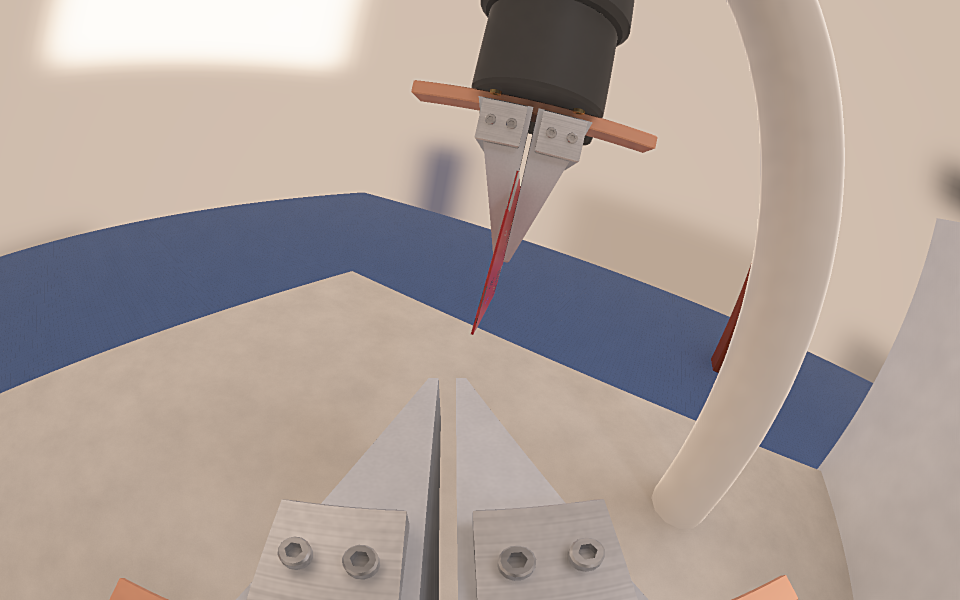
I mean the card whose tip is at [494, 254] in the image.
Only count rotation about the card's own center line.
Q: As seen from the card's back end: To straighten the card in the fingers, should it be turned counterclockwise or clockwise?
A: Clockwise

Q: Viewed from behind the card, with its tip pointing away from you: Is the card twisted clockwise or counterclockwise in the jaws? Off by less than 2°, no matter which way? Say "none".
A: Counterclockwise

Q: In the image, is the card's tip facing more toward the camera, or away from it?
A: Toward

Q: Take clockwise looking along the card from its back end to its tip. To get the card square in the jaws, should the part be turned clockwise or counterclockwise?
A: Clockwise
